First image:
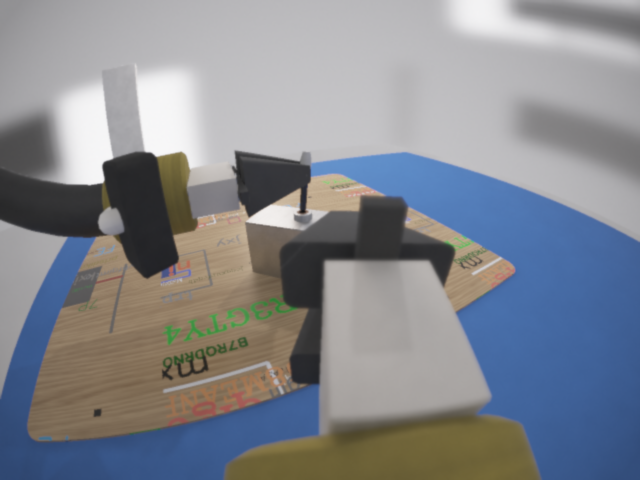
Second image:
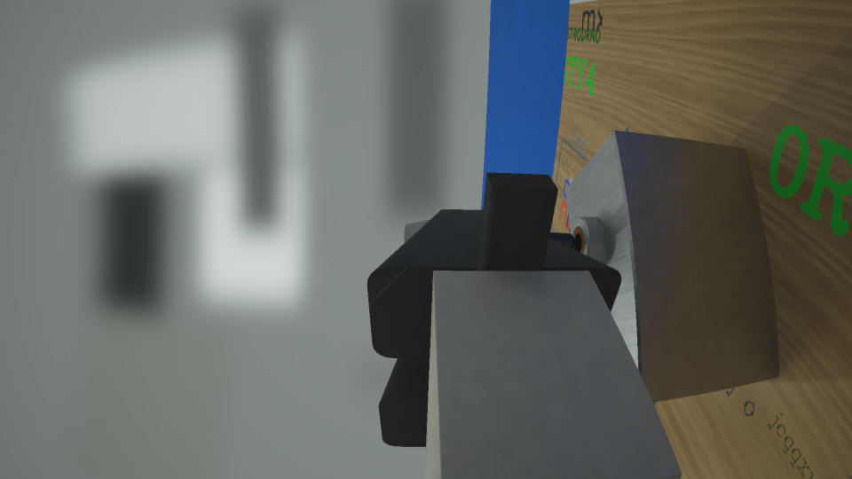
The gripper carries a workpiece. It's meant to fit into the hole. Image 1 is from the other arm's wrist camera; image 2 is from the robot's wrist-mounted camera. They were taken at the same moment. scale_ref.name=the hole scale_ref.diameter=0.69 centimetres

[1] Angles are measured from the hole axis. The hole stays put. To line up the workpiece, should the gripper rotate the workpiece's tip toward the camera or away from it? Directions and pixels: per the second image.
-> Rotate the tip 6° away from the camera.

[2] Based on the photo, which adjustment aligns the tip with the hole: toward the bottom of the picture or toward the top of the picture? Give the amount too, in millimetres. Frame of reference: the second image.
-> down, 0.1 mm

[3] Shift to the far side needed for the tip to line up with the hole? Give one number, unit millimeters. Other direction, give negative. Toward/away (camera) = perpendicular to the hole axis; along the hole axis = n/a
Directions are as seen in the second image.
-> -0.2

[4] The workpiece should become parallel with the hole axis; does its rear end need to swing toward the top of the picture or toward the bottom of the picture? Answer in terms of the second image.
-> down
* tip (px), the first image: (302, 210)
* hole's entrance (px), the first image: (302, 211)
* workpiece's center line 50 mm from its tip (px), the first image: (306, 155)
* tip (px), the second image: (572, 243)
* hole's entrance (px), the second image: (577, 243)
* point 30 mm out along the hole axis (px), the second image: (487, 242)
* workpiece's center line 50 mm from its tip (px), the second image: (418, 234)
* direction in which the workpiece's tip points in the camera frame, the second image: [0.99, 0.05, -0.09]
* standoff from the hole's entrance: 1.9 mm
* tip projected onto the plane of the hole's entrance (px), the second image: (577, 243)
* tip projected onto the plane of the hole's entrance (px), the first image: (302, 211)

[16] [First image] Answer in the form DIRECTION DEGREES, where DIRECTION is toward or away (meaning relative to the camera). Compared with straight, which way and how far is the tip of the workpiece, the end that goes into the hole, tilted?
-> toward 3
